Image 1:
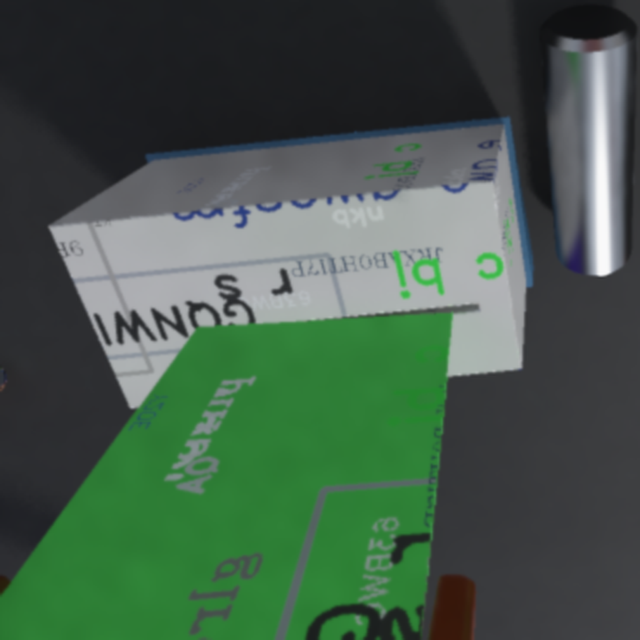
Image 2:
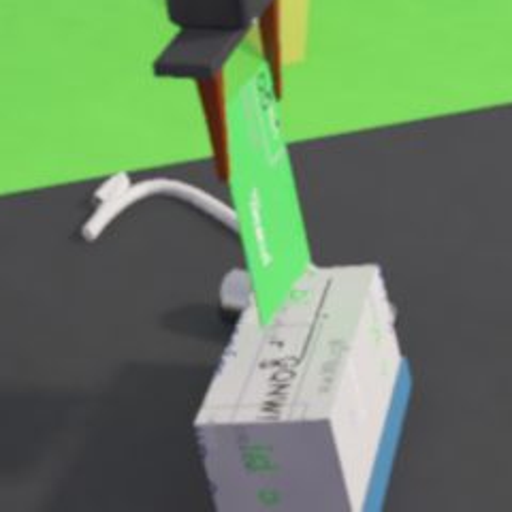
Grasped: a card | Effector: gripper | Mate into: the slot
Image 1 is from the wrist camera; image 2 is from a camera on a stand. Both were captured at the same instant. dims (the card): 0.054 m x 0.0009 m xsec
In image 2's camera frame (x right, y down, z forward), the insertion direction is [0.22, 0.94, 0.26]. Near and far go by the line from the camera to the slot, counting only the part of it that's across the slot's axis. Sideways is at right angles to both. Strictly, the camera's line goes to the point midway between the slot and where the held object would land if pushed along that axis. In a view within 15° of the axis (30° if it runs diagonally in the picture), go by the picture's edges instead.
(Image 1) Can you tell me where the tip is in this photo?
(327, 320)
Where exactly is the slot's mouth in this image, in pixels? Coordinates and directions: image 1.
(364, 318)
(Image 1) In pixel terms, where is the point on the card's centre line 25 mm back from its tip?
(298, 393)
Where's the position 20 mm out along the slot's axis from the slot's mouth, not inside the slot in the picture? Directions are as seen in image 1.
(341, 369)
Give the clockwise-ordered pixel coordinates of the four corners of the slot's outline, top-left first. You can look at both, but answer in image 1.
(250, 326), (476, 303), (478, 311), (253, 333)
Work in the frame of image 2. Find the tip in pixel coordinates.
(287, 294)
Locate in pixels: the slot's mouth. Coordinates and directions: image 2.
(315, 317)
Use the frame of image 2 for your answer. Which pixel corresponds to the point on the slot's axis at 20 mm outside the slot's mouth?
(304, 272)
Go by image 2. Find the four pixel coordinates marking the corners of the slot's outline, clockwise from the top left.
(326, 278), (331, 278), (303, 358), (297, 359)
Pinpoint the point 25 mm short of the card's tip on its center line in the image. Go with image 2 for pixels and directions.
(274, 235)
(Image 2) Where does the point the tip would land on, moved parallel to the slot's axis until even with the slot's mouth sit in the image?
(294, 323)
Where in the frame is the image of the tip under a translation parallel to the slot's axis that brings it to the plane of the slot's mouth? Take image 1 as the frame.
(343, 291)
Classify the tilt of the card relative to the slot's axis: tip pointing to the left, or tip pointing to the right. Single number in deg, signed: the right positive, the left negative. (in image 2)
-1.3
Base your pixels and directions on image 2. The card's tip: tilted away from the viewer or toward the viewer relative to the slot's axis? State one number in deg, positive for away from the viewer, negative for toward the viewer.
-3.9
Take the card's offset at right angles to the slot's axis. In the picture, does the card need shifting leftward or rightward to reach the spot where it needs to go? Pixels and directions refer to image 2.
It needs shifting rightward.
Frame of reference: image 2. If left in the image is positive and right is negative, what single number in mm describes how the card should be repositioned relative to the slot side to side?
-8.6 mm
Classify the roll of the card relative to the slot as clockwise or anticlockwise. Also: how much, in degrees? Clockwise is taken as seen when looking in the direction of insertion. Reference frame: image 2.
5.5 deg clockwise
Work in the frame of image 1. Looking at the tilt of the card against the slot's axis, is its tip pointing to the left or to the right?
left
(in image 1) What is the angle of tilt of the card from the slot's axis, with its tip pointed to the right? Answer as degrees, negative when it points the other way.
-3.4
